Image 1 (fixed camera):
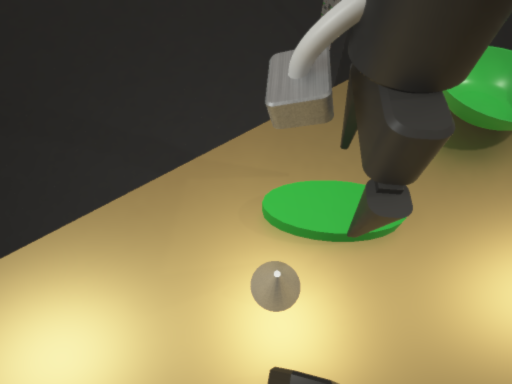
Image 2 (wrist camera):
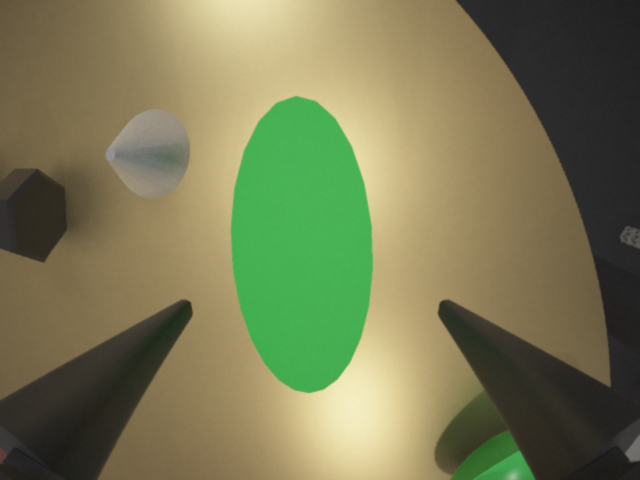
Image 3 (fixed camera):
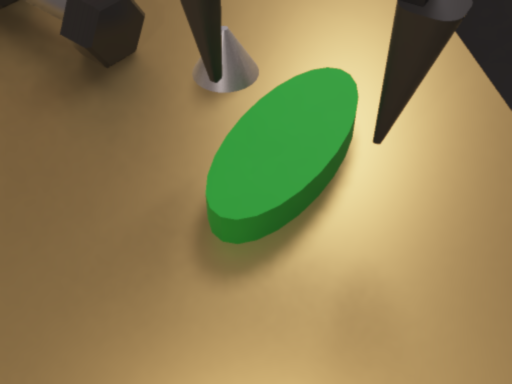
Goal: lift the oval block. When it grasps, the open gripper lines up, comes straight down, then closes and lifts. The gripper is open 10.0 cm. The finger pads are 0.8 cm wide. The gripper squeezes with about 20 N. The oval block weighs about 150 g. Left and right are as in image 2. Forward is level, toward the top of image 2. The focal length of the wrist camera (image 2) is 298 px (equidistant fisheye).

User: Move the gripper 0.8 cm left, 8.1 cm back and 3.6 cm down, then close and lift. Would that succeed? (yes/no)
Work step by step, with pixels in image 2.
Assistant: Open fingertips: (225, 390) and (382, 392)
Their height above the table: 1.2 cm
Way in: clear.
Between the pads: nothing. They close 0.7 cm to the side of it.
Answer: no
